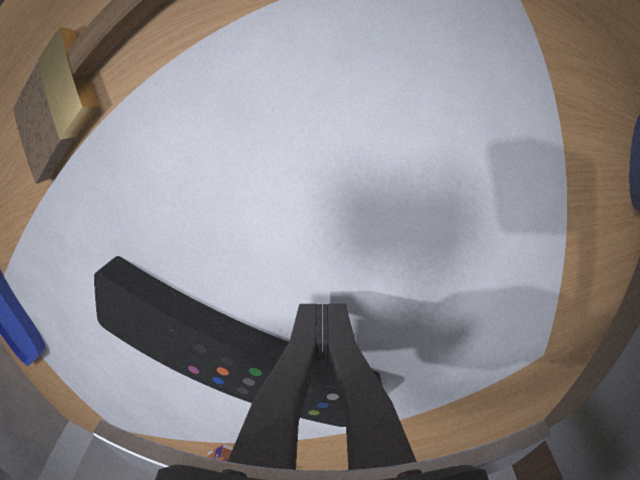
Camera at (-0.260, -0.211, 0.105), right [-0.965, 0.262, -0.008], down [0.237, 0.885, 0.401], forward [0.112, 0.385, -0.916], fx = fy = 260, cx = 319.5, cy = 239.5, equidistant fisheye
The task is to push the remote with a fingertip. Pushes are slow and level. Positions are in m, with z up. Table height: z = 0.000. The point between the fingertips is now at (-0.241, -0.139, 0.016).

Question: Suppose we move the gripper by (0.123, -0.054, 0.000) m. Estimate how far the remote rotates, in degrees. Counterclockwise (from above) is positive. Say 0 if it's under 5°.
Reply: 0
